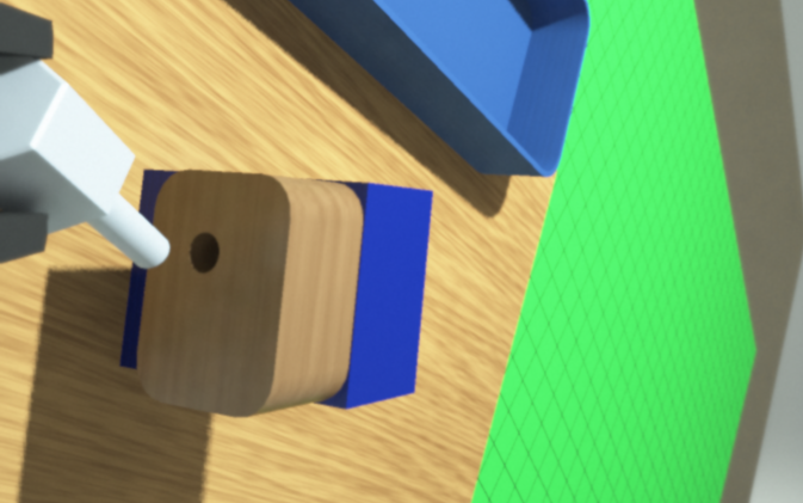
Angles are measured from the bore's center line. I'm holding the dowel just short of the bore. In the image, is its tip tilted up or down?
Down
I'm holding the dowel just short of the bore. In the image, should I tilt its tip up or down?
Up
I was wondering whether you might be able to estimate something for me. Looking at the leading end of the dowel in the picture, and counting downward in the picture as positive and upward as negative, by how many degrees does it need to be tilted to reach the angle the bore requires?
-23°
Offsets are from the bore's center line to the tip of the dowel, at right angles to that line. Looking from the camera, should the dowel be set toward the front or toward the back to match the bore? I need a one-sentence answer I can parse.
It should be set toward the back.
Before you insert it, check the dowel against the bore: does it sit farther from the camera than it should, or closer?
Closer
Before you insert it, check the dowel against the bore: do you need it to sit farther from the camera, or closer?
Farther
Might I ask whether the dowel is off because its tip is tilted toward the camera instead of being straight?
No
